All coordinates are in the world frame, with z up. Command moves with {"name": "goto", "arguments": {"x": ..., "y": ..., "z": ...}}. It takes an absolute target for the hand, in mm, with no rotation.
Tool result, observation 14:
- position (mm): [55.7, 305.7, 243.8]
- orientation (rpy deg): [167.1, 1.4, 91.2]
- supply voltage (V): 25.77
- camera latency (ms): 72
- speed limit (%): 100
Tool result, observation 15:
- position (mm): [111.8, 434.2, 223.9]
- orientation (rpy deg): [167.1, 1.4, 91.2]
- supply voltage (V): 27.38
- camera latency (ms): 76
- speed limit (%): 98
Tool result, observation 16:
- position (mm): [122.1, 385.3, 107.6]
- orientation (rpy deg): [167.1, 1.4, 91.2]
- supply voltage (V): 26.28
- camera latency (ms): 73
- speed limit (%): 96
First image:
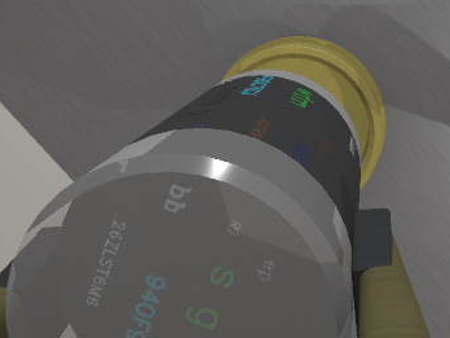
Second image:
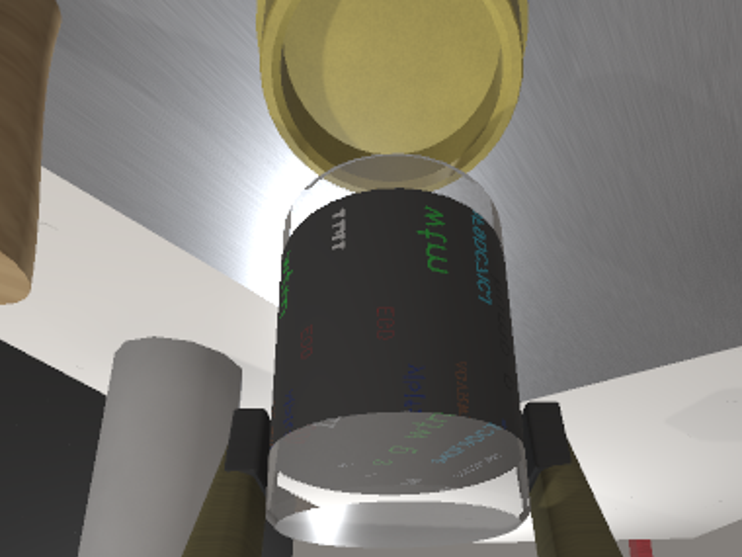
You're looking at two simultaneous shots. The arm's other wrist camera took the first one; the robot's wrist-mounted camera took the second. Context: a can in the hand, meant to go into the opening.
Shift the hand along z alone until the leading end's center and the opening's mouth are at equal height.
{"name": "goto", "arguments": {"x": 122.1, "y": 385.3, "z": 66.2}}
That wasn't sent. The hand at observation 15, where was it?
[111.8, 434.2, 223.9]
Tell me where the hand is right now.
[122.1, 385.3, 107.6]
